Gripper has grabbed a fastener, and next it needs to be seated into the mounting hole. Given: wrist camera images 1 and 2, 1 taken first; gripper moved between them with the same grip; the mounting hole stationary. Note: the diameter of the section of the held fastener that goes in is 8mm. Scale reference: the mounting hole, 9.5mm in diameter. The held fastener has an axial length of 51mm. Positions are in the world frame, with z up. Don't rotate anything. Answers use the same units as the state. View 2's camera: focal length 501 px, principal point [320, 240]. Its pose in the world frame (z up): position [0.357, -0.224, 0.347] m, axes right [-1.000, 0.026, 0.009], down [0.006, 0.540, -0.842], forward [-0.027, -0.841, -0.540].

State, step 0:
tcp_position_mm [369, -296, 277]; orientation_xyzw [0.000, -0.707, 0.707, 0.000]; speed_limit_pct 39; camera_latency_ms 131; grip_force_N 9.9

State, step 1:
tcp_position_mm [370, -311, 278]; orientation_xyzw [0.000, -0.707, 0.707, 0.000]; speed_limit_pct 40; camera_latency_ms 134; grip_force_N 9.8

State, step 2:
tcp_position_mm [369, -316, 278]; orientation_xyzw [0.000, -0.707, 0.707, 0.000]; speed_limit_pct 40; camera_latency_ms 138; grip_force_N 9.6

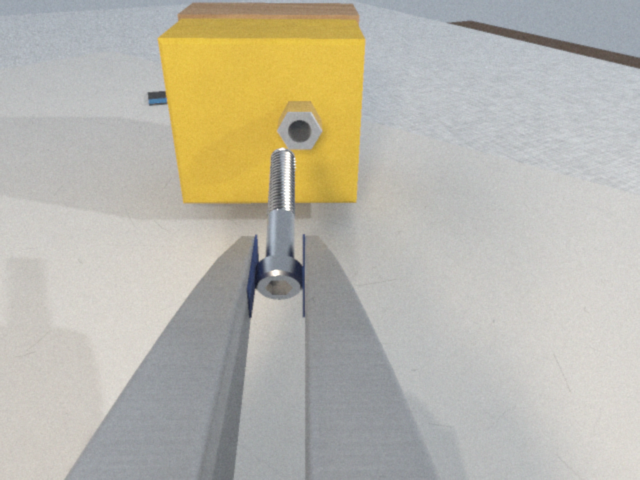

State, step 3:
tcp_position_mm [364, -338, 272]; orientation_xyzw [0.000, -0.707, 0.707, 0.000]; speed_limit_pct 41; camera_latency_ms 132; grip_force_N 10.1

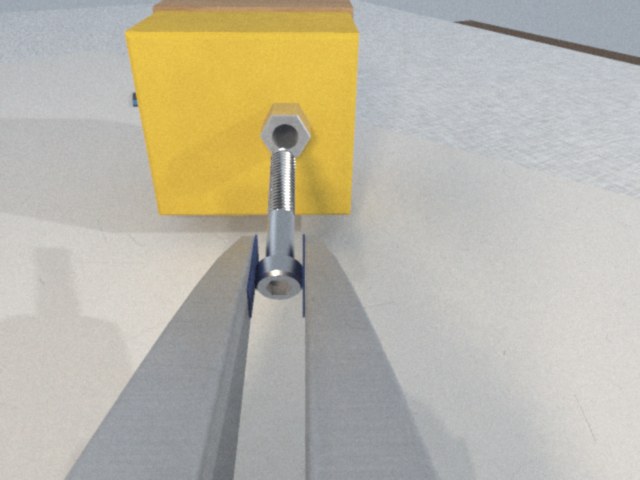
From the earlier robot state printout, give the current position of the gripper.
[364, -338, 272]
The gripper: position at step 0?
[369, -296, 277]
